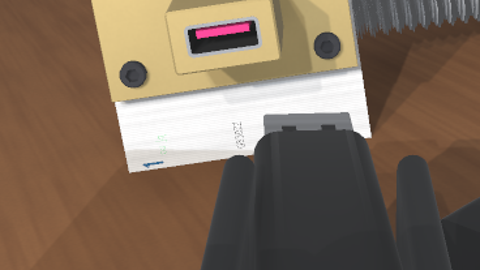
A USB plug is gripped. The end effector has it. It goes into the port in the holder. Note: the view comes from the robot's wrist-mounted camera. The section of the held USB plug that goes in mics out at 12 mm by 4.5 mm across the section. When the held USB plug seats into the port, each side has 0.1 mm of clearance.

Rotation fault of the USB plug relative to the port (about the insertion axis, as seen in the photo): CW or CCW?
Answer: CW
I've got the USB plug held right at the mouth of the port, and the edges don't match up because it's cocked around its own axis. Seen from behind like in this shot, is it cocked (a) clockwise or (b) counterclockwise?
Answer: a
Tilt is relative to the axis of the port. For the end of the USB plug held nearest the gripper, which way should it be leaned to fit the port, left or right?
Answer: left
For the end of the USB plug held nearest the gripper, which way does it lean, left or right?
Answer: right
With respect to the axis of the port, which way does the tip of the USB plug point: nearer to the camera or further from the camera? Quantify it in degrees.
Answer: 1° further
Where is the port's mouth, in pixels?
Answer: [223, 37]
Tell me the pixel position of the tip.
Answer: [306, 127]
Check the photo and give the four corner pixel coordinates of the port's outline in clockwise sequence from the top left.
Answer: [187, 29], [254, 19], [259, 44], [191, 54]
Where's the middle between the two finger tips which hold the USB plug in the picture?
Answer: [326, 230]
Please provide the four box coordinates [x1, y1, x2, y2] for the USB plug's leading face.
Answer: [263, 111, 349, 144]
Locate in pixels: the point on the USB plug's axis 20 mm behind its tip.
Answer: [315, 188]
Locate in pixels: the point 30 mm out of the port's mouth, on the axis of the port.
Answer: [208, 94]
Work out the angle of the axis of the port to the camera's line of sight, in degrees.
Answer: 17
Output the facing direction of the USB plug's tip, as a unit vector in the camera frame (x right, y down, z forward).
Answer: [-0.07, -0.21, 0.97]
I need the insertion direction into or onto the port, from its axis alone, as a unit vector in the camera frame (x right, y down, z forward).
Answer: [-0.02, -0.22, 0.98]
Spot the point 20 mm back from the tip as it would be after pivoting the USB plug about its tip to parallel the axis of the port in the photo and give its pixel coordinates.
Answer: [306, 189]
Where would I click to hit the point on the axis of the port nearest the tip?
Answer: [199, 126]
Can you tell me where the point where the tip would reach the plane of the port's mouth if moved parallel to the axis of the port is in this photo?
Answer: [306, 38]
